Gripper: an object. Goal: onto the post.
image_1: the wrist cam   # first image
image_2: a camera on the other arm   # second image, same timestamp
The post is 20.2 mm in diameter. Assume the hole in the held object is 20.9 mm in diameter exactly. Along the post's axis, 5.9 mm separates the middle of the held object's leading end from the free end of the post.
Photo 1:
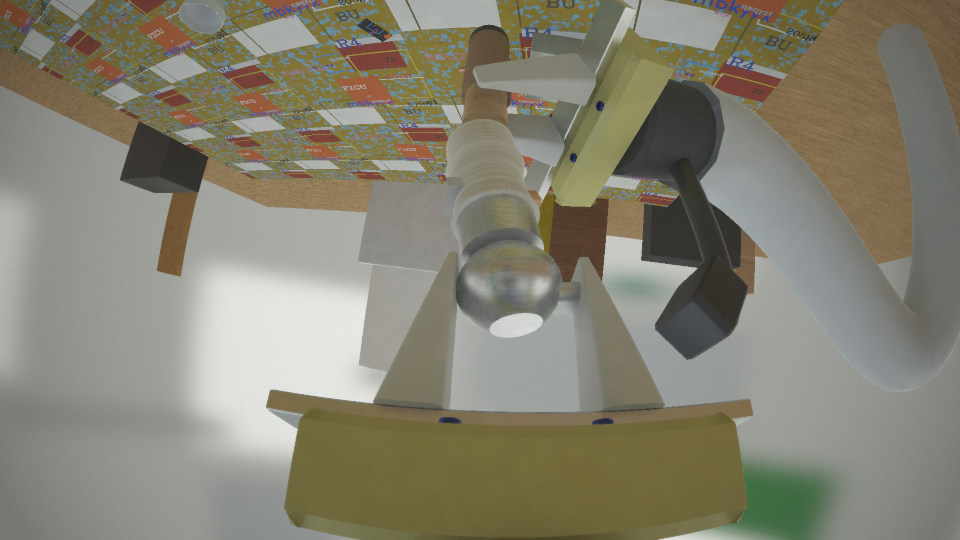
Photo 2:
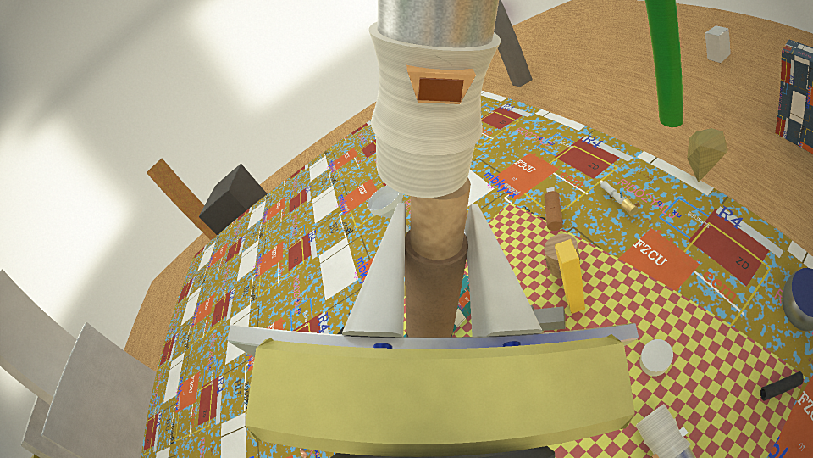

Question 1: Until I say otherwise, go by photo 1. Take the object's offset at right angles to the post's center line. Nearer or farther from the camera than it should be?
farther
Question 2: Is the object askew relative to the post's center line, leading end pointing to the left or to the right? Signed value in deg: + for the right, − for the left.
-9
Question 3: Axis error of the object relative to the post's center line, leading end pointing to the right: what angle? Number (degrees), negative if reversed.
-9
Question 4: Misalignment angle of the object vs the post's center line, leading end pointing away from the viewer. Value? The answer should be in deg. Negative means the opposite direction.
+1
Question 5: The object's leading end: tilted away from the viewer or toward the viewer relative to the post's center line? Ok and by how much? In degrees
1° away
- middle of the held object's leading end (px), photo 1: (480, 146)
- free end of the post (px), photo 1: (484, 128)
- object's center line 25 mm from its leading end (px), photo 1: (488, 184)
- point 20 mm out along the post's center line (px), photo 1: (483, 157)
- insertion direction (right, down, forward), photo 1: [0.04, -0.84, 0.55]
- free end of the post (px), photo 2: (440, 181)
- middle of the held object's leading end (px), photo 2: (422, 165)
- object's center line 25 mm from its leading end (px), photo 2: (429, 96)
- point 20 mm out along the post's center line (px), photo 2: (443, 126)
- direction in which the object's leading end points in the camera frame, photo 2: [-0.04, 0.64, 0.77]
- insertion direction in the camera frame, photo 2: [0.01, 0.75, 0.66]
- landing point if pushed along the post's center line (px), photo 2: (422, 181)
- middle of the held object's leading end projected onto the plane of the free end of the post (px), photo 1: (480, 138)
